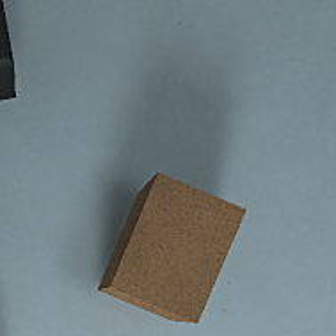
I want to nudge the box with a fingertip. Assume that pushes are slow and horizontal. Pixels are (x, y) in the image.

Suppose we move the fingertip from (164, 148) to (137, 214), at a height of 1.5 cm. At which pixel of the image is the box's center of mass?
(165, 253)

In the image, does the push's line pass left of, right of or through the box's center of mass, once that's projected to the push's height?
Left of it

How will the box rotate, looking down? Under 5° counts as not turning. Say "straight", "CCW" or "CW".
CCW
